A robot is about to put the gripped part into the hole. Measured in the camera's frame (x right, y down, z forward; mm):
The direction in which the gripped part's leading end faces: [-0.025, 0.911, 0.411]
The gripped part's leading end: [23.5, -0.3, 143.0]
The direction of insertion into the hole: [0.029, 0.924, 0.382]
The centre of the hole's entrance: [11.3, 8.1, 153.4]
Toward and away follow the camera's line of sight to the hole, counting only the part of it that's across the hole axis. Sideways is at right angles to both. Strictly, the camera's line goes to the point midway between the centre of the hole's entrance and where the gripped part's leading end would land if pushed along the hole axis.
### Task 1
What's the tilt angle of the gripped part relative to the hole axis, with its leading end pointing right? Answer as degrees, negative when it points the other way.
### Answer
-3
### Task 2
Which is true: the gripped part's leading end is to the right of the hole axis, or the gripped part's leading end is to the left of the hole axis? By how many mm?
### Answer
right, 13 mm
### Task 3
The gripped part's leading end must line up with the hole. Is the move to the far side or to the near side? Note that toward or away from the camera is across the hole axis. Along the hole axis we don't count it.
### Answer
far side
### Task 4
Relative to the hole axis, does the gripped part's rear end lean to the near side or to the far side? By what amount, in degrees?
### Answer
near side, 1°
